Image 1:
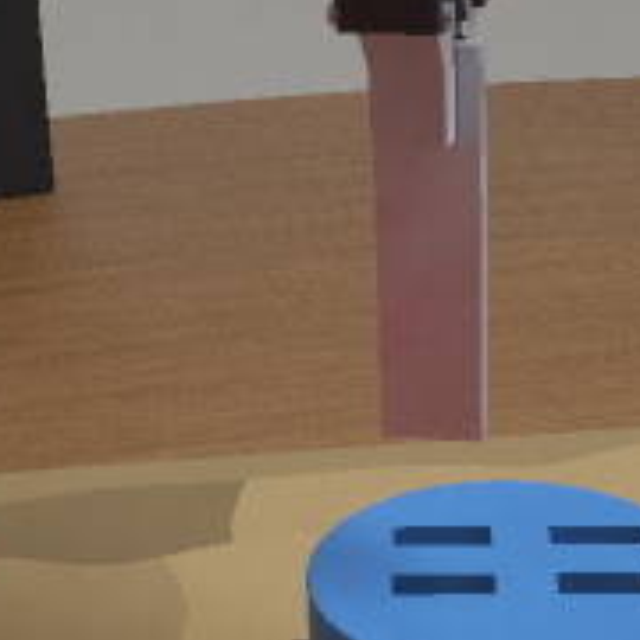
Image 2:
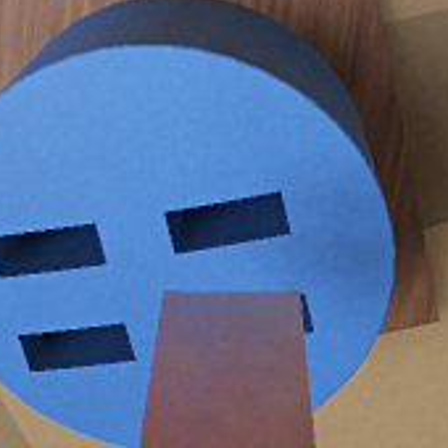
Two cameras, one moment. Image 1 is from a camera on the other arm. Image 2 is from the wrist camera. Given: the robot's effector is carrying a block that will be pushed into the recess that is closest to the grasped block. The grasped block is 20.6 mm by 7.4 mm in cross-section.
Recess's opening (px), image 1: (443, 584)
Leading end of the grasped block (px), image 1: (434, 432)
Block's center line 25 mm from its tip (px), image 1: (433, 314)
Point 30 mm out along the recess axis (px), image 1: (444, 455)
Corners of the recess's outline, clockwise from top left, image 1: (392, 574), (494, 573), (496, 594), (391, 594)
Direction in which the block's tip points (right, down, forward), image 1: [0.04, 0.91, 0.40]
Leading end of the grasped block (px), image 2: (231, 311)
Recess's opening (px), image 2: (227, 223)
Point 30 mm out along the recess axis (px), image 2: (220, 297)
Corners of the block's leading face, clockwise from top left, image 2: (163, 290), (299, 290), (299, 329), (165, 329)
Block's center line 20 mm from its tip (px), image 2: (229, 385)
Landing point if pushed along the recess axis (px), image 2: (237, 222)
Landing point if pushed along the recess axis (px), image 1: (434, 583)
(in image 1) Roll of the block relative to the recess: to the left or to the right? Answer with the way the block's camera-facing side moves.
Left
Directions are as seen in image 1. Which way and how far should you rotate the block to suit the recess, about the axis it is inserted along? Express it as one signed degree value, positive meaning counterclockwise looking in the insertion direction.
+12°
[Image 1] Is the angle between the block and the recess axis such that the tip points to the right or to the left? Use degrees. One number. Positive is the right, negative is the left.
0
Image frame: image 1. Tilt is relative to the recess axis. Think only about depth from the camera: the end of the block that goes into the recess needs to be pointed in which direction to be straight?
Away from the camera
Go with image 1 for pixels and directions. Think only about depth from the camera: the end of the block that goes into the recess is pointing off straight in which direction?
Toward the camera
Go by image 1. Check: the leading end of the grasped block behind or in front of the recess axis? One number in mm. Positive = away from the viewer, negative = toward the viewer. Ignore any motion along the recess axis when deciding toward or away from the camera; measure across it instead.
0
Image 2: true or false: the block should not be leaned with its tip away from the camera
false
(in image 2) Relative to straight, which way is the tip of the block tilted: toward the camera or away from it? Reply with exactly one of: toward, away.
toward
